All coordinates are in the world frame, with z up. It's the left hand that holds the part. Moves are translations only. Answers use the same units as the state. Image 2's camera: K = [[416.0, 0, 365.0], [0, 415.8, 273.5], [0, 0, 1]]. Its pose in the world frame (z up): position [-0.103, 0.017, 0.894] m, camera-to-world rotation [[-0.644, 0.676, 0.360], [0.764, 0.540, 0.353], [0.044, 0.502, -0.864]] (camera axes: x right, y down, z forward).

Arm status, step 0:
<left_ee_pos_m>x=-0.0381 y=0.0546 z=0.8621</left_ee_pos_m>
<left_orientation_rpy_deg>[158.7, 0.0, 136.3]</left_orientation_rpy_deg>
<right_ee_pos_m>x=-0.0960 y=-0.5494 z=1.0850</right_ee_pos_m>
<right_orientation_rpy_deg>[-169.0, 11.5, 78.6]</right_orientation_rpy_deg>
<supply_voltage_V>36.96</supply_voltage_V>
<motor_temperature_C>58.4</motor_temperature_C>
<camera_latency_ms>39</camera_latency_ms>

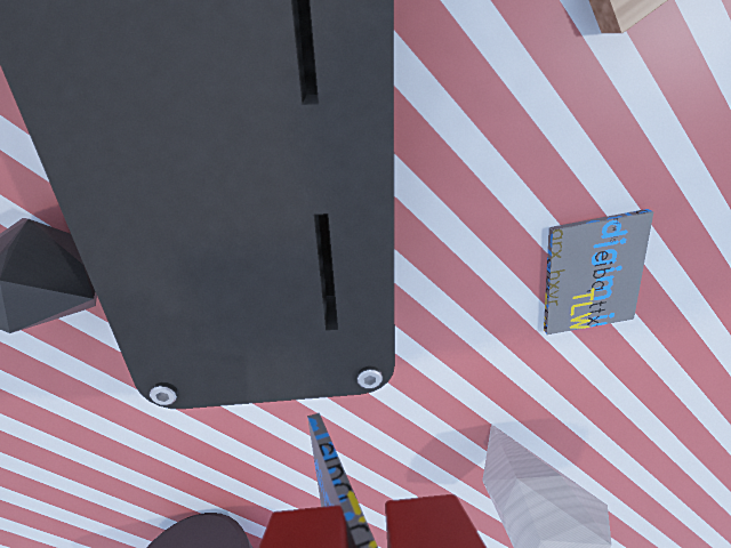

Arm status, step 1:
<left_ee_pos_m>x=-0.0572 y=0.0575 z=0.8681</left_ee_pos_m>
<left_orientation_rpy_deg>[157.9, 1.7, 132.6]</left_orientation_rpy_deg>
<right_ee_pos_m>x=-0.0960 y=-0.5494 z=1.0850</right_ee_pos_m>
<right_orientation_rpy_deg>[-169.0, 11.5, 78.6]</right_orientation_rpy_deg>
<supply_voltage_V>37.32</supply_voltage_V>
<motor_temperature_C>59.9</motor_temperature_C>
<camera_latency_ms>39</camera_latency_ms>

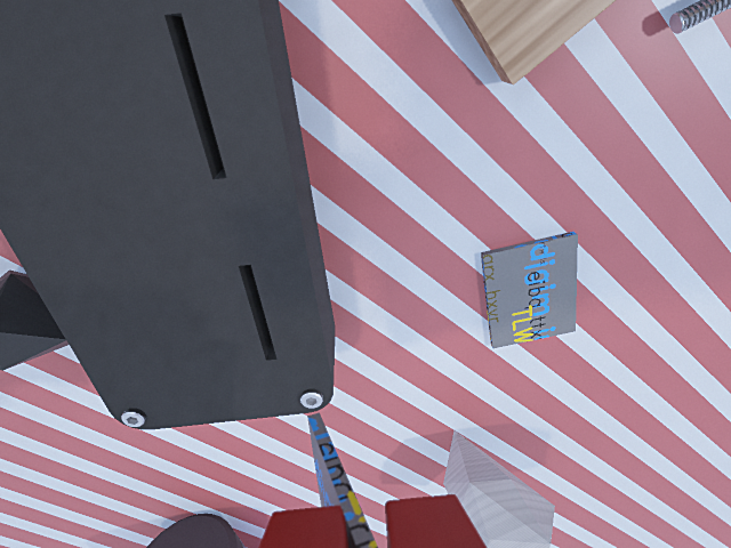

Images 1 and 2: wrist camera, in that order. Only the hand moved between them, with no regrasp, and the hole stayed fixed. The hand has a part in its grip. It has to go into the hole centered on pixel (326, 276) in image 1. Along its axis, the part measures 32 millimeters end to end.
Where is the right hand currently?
x=-0.0960 y=-0.5494 z=1.0850
